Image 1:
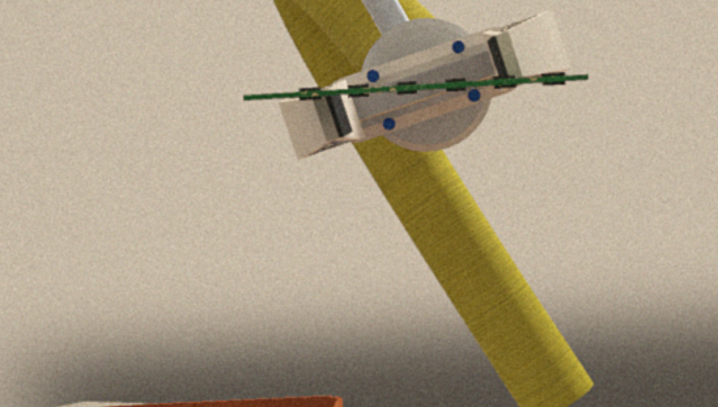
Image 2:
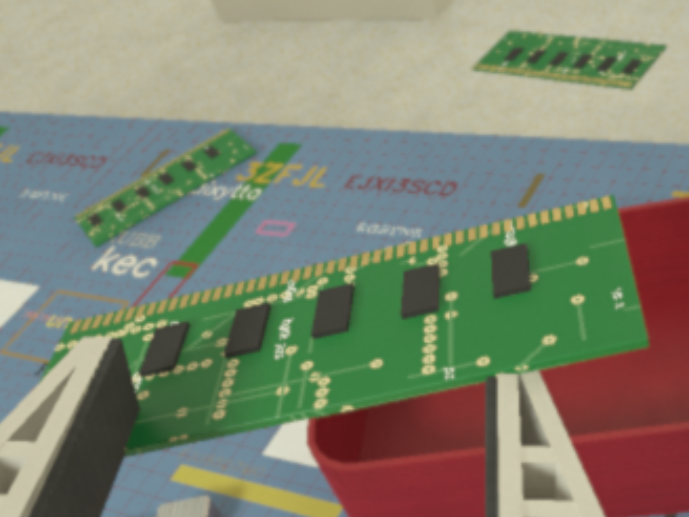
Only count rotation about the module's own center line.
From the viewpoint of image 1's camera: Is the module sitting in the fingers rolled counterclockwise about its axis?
no
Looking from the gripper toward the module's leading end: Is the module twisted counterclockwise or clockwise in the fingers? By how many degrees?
counterclockwise, 15°
